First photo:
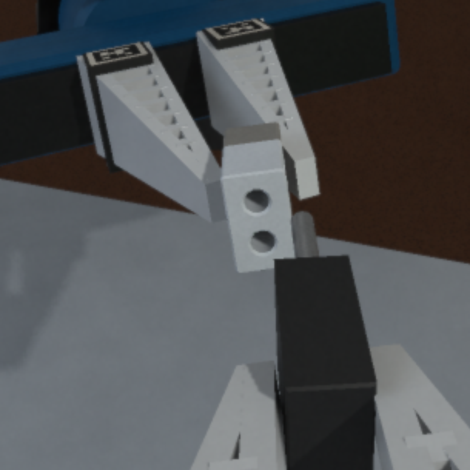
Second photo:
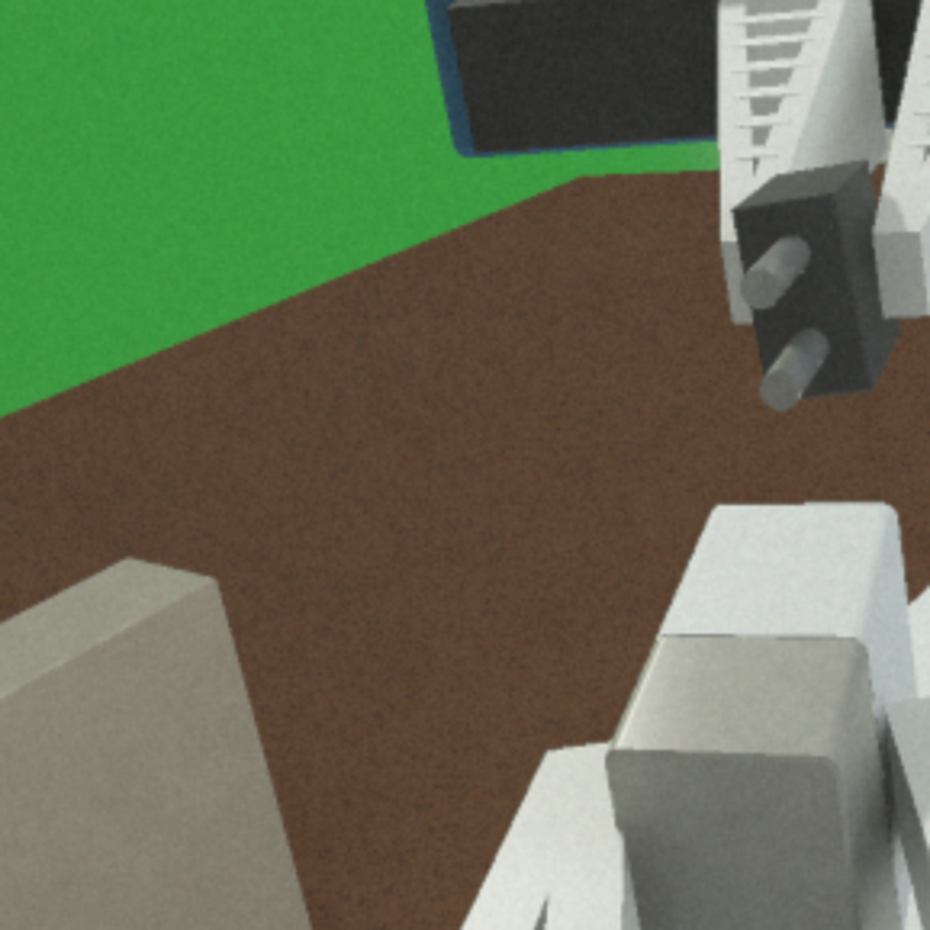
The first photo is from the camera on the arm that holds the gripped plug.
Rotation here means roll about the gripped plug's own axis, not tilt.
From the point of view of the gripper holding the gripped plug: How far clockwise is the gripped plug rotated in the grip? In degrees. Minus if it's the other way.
5.8
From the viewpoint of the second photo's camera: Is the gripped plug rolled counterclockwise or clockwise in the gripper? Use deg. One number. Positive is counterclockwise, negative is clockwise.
5.8
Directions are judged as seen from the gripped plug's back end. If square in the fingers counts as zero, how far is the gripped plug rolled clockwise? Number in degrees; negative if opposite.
5.8
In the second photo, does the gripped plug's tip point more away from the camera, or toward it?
toward
